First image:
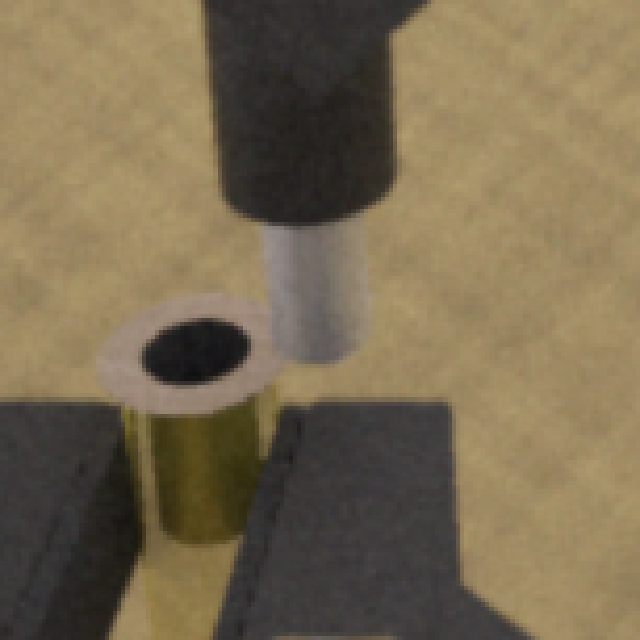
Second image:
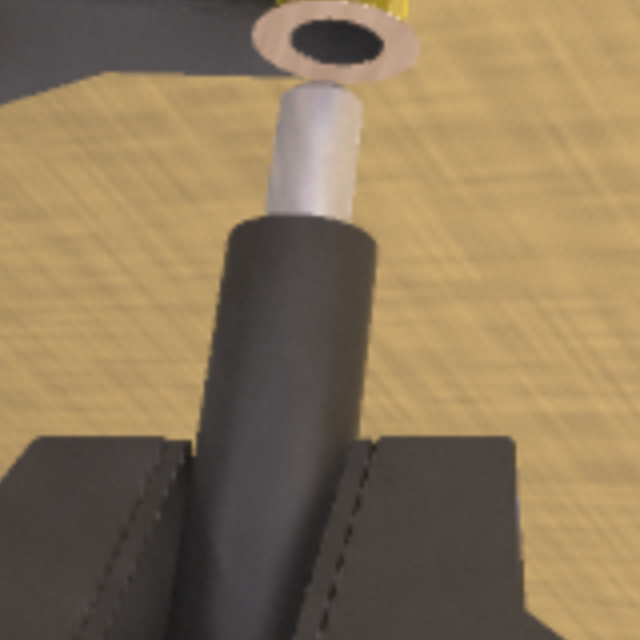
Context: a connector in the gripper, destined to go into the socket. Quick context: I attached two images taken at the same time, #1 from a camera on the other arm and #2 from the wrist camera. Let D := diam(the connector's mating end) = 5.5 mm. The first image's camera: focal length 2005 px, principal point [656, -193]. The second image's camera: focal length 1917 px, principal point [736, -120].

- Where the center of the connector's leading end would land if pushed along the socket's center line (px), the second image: [323, 92]
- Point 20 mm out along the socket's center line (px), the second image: [298, 337]

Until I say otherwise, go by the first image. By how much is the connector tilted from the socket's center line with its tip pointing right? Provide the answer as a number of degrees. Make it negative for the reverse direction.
0
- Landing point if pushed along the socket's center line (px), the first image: [322, 347]
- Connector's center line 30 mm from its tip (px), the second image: [263, 547]
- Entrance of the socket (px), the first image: [196, 352]
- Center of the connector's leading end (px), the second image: [323, 94]
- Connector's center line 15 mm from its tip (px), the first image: [304, 111]
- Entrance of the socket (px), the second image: [336, 42]
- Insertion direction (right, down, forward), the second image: [-0.01, -0.82, 0.57]
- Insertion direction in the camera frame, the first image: [0.00, 0.93, 0.38]
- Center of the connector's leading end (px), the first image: [322, 345]
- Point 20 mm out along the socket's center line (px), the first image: [162, 34]
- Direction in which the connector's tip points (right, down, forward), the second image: [-0.01, -0.82, 0.57]

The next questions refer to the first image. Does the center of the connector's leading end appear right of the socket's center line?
Yes
